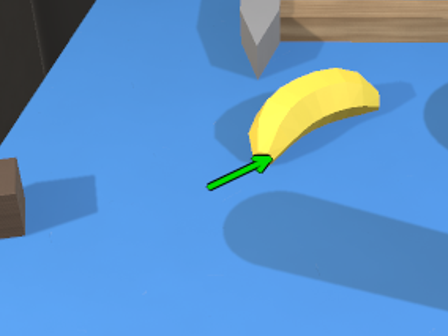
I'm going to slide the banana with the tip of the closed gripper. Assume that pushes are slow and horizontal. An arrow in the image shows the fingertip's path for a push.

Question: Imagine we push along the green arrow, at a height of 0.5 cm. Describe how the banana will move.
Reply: It slides along with almost no turn.
